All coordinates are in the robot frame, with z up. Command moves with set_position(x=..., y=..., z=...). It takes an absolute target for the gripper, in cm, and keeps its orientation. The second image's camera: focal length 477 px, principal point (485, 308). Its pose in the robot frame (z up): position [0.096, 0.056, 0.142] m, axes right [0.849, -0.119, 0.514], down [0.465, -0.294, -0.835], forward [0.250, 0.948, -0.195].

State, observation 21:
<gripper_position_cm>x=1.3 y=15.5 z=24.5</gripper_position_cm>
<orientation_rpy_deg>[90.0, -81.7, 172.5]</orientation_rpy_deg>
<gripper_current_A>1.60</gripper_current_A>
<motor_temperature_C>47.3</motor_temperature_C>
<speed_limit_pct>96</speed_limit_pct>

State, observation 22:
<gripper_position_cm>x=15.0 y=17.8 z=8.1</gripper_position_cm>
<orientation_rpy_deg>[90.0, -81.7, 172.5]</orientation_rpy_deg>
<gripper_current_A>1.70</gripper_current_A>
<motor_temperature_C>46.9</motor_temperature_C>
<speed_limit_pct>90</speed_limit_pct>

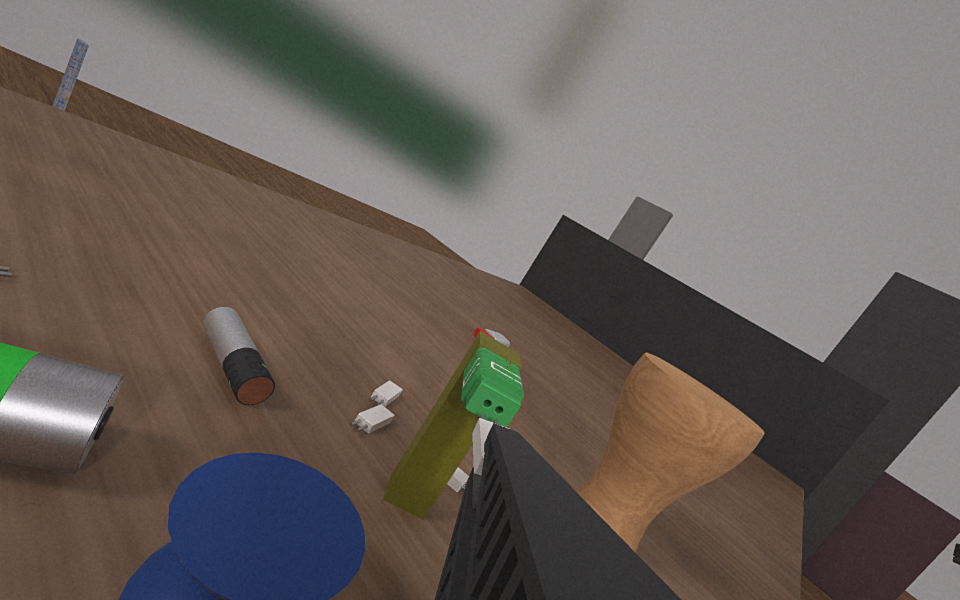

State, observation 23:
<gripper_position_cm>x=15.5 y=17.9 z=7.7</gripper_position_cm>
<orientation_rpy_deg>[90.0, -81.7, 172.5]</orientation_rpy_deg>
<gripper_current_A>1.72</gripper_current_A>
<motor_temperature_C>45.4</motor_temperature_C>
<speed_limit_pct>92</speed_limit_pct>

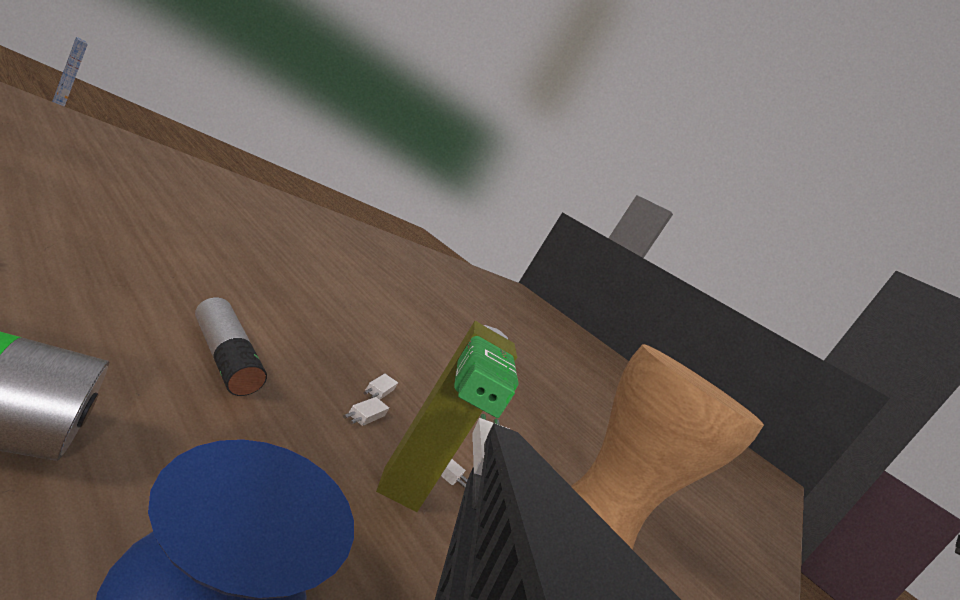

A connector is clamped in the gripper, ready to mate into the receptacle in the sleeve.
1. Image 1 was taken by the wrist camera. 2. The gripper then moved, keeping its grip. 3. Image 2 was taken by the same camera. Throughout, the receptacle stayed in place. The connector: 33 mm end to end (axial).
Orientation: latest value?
[90.0, -81.7, 172.5]

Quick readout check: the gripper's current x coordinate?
15.5 cm

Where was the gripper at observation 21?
x=1.3 y=15.5 z=24.5

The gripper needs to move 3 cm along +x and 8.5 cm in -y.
set_position(x=18.5, y=9.4, z=7.7)
